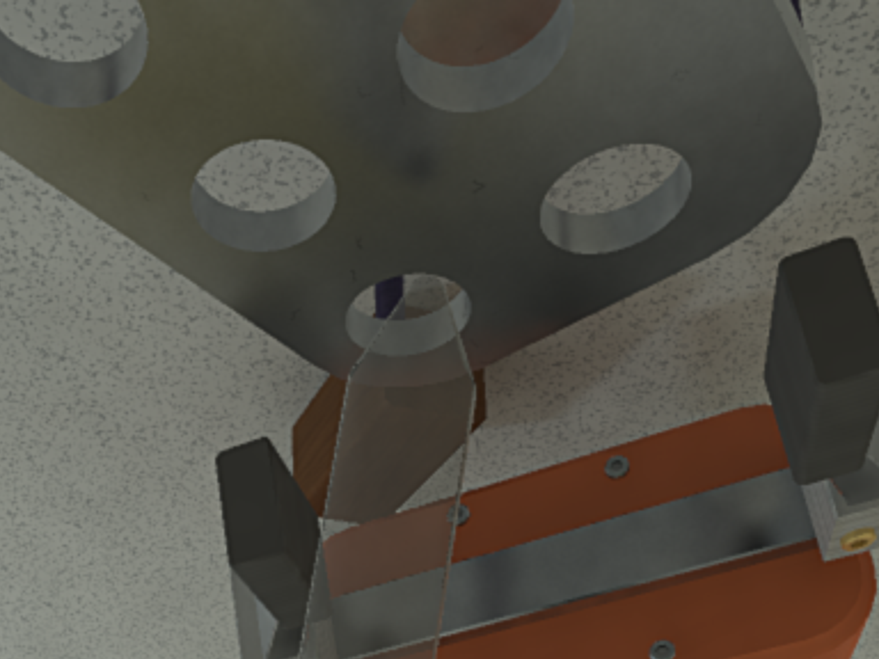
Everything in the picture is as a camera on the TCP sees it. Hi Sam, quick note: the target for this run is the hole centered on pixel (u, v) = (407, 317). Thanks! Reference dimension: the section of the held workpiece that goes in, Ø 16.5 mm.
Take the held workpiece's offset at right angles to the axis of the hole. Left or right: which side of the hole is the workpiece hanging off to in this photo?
right
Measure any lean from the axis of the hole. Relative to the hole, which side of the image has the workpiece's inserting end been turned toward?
Right
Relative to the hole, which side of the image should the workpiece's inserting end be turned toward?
Left
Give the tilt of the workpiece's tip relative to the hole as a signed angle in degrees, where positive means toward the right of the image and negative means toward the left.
+11°
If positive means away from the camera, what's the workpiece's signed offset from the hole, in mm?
-18.3 mm
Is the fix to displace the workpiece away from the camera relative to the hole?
Yes
